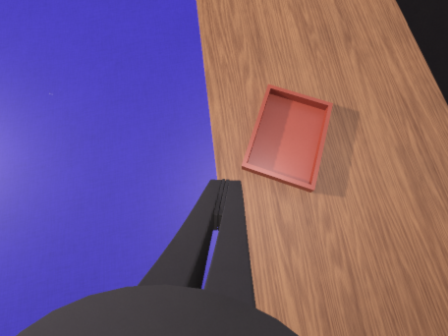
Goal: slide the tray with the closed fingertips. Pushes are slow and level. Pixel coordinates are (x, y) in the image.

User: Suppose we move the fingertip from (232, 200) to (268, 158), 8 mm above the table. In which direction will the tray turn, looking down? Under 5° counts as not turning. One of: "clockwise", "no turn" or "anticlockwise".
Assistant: no turn
